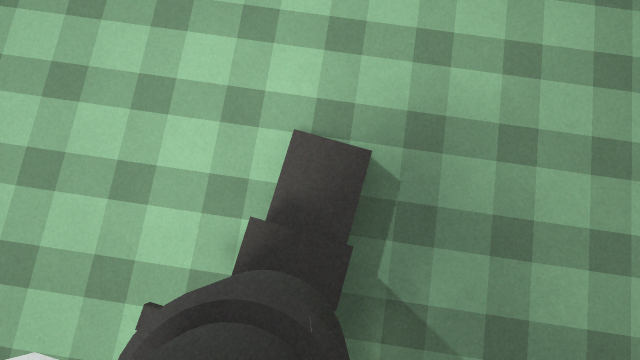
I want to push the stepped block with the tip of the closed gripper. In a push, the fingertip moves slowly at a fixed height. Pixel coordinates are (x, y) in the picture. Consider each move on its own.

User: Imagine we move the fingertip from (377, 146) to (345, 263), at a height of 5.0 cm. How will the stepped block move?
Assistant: It slides, and turns clockwise by about 20° (seen from above).

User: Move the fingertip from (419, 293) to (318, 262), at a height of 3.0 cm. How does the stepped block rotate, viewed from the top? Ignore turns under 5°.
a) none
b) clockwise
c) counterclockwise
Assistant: b

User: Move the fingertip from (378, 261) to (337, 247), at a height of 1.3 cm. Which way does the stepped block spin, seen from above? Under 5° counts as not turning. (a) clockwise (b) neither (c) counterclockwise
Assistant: b

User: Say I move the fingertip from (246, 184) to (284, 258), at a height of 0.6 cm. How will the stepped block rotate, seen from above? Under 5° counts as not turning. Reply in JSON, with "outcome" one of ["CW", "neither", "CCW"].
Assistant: {"outcome": "CCW"}

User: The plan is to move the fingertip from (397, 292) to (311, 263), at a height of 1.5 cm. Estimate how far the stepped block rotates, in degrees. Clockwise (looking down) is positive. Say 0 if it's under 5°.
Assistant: 22

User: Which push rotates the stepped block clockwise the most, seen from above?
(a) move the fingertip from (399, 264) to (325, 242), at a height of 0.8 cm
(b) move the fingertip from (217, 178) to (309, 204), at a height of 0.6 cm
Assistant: (b)

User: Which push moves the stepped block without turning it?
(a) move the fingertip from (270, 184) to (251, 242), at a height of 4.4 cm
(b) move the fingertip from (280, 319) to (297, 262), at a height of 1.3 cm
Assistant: (b)
